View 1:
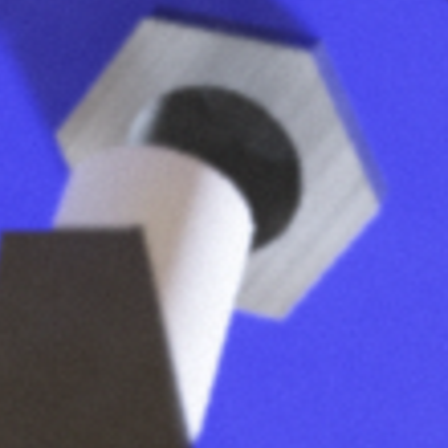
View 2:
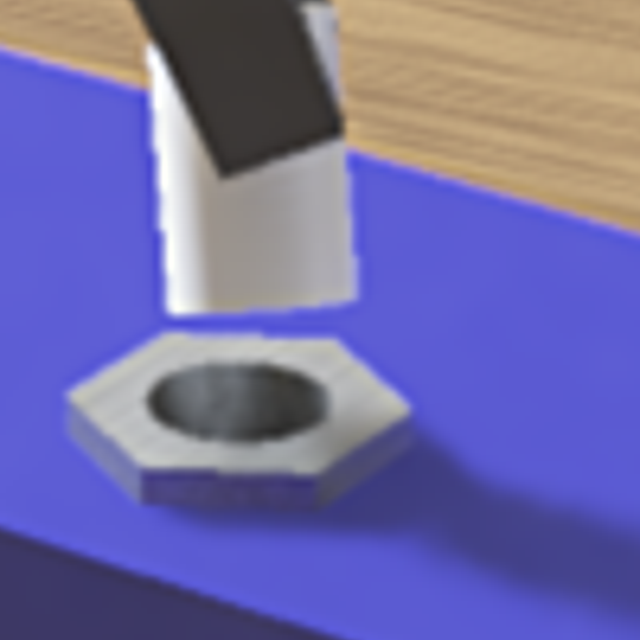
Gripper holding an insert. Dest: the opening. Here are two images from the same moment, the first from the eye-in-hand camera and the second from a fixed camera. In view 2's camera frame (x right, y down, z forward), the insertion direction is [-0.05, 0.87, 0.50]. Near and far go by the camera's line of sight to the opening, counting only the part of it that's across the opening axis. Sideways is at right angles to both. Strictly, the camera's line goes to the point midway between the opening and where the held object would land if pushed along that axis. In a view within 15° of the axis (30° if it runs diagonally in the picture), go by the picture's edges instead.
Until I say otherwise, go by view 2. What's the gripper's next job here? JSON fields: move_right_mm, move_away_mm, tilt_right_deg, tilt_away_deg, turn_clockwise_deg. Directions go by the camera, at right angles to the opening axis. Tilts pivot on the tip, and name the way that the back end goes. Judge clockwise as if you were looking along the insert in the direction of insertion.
{"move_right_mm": -1.6, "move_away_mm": -0.1, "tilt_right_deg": 5, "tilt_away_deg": -21, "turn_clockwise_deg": 0}
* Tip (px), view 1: (157, 213)
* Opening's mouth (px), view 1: (213, 171)
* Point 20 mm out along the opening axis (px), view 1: (110, 306)
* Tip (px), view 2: (264, 304)
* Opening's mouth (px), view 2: (239, 401)
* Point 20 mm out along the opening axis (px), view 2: (241, 121)
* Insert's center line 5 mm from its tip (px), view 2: (258, 227)
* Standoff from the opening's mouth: 7 mm
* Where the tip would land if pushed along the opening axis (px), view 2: (263, 401)
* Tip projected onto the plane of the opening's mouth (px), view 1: (191, 169)
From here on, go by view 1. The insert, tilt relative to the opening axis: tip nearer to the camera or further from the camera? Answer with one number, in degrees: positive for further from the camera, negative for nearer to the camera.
-16
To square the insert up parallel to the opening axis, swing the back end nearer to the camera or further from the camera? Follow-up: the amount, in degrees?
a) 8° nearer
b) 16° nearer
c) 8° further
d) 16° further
b
